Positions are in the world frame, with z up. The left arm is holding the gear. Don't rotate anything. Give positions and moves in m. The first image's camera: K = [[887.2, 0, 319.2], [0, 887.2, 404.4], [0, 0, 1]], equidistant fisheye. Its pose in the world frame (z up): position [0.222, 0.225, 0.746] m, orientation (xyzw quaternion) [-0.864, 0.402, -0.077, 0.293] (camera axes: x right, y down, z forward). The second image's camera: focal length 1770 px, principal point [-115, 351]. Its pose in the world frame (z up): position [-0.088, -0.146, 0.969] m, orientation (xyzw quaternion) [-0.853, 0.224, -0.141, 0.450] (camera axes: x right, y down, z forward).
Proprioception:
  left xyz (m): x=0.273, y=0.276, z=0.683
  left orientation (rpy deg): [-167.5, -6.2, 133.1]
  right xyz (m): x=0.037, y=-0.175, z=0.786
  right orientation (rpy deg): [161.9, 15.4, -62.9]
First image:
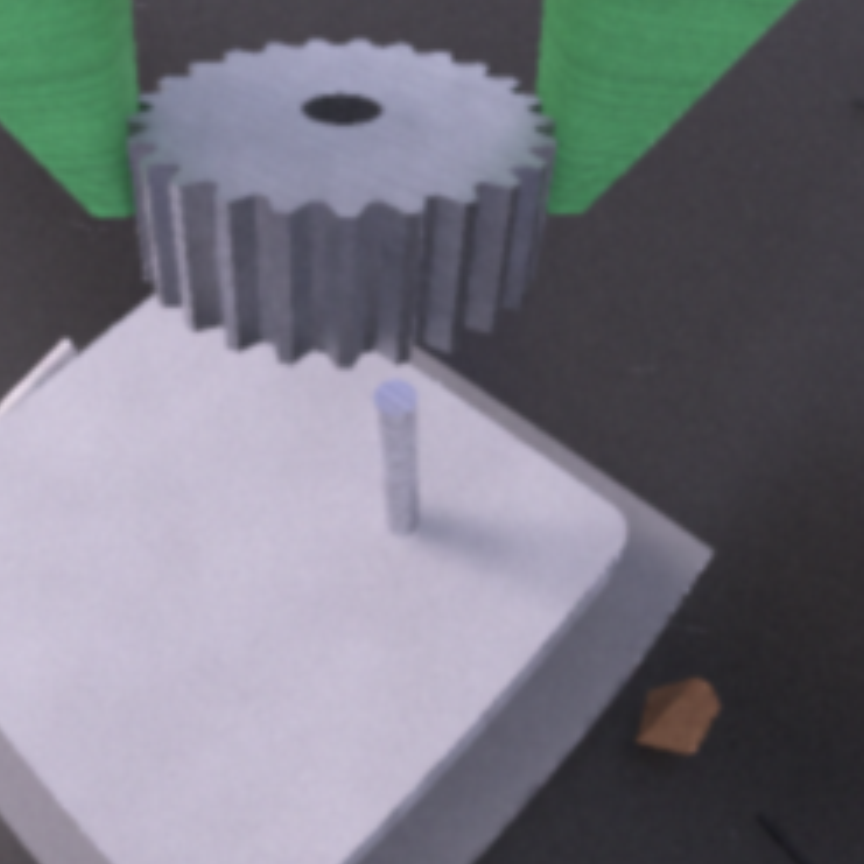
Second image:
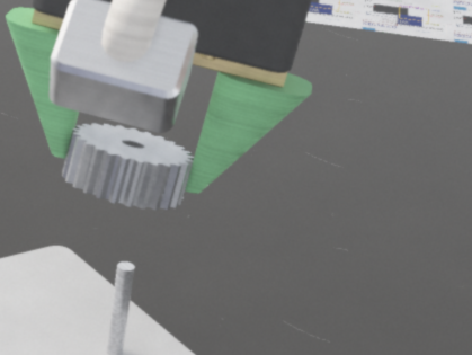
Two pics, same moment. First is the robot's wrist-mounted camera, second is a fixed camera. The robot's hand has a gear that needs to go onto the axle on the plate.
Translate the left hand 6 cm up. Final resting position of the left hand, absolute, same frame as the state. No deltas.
x=0.273, y=0.276, z=0.743
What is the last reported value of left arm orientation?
[-167.5, -6.2, 133.1]
